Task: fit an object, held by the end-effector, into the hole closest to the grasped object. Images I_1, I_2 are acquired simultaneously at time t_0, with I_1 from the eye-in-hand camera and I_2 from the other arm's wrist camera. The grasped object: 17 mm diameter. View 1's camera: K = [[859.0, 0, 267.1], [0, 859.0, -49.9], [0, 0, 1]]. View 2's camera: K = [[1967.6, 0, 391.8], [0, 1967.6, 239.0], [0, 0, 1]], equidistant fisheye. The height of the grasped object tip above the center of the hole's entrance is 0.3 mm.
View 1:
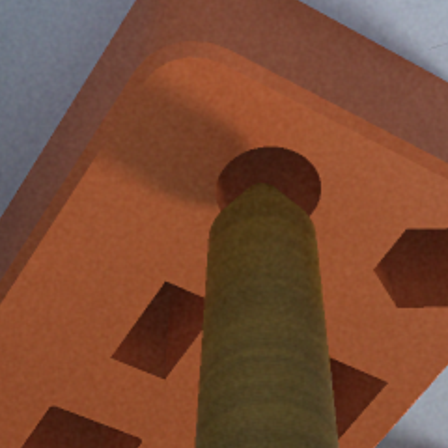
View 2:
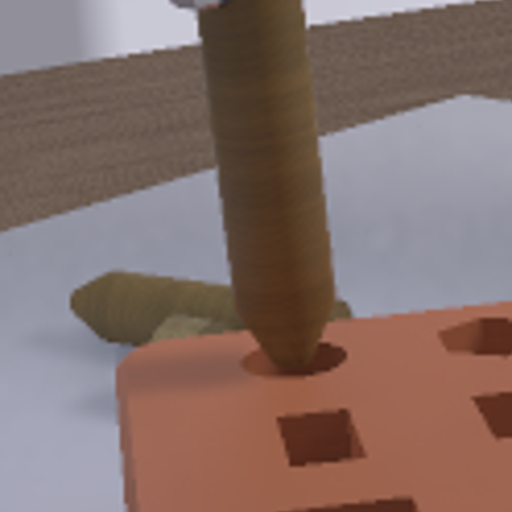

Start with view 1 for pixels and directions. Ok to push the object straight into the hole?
Not yet. Tilt the object's back end 2 degrees right, pivoting on its tip. Move the object 1.2 mm right and 1.1 mm closer to the camera. Then slide it straight in.
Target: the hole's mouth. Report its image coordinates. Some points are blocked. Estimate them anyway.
(268, 191)
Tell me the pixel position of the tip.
(261, 198)
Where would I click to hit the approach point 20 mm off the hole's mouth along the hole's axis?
(277, 277)
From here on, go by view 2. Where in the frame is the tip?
(292, 361)
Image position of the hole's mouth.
(293, 359)
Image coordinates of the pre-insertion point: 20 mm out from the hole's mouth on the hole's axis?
(284, 244)
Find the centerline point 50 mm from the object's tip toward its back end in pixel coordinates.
(257, 68)
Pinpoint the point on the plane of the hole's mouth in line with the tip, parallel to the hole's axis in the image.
(293, 362)
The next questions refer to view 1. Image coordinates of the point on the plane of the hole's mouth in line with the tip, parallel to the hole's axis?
(261, 197)
